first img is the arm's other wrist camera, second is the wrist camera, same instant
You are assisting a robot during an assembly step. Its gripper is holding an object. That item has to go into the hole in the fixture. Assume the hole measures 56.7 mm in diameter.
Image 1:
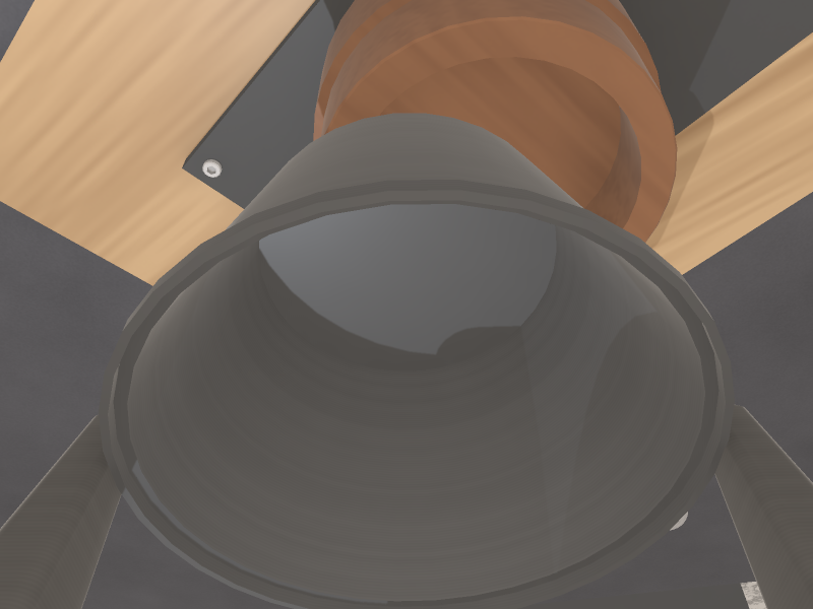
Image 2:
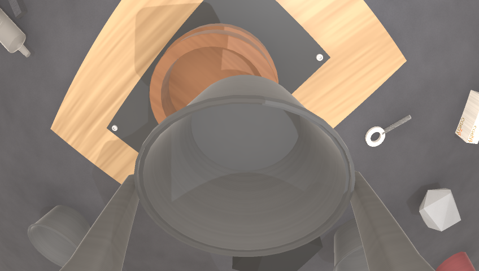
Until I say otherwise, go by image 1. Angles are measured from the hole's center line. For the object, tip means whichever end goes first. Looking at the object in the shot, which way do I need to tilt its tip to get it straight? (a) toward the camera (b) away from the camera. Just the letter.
a
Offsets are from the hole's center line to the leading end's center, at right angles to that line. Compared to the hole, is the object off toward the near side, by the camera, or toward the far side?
Toward the near side, 6.4 mm.
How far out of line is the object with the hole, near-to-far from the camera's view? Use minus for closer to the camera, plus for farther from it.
-6.4 mm
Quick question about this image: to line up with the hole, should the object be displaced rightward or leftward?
It should be displaced rightward.
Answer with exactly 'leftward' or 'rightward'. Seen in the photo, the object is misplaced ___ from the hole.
leftward
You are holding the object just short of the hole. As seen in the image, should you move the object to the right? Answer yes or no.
Yes
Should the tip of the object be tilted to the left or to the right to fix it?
The tip should be tilted to the right.
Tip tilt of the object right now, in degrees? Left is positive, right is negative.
+2°
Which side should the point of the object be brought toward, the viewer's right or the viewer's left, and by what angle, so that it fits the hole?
The viewer's right, 2°
